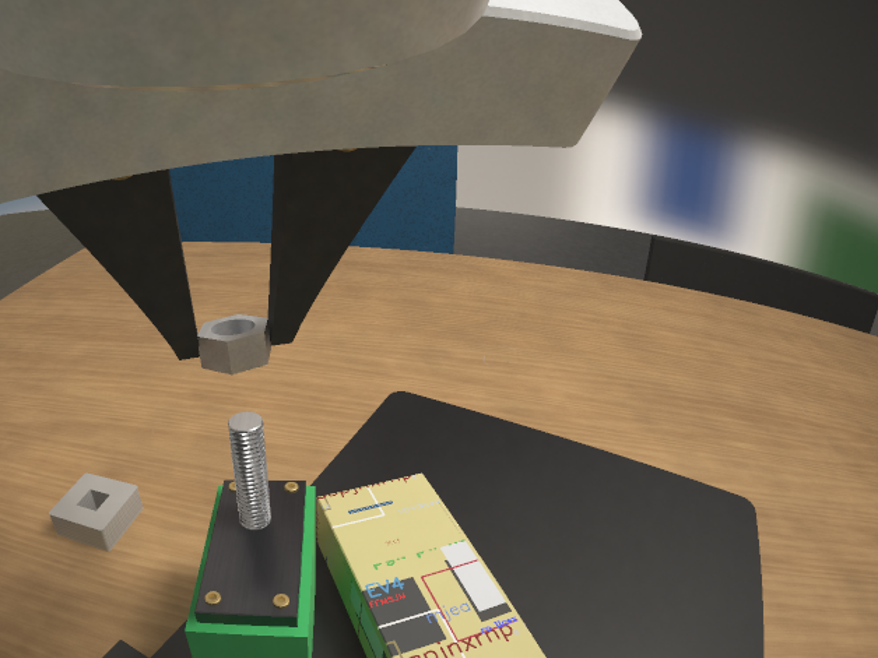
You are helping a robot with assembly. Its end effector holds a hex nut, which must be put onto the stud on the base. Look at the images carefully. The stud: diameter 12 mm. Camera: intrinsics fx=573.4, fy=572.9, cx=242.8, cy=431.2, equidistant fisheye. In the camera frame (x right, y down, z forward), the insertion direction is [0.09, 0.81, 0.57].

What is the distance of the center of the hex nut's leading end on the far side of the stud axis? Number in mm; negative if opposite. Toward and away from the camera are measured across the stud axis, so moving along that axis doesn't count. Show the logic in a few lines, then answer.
Lower end at (237, 359), stud at (245, 420)
Gap along the axis ≈ 26.2 mm
Pushed straight on, it lands at (244, 431)
Its miss has a component of 10.7 px to the near side
Scale that way ≈ 1.75 px/mm
Offset = 10.7 / 1.75 = 6.1 mm
Answer: -6.1
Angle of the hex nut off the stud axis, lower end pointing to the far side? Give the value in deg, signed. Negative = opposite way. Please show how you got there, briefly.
Lower end at (237, 359)
10 mm back along its center line: (233, 327)
If it were straight, that would be at (234, 328)
The difference has a component of 1.2 px to the far side
At about 1.45 px/mm, that's 1.2 / 1.45 = 0.8 mm
Its back end leans asin(0.8 / 10) = 5° that way, so its lower end points to the near side
Answer: -5
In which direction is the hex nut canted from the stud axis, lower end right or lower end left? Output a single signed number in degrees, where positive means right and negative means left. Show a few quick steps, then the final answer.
Lower end at (237, 359)
10 mm back along its center line: (233, 327)
If it were straight, that would be at (234, 328)
The difference has a component of 0.9 px left
At about 3.49 px/mm, that's 0.9 / 3.49 = 0.3 mm
Its back end leans asin(0.3 / 10) = 2° that way, so its lower end points right
Answer: +2
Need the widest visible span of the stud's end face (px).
35
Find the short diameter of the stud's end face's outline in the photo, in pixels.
20
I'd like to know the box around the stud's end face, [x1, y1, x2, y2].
[227, 411, 262, 431]
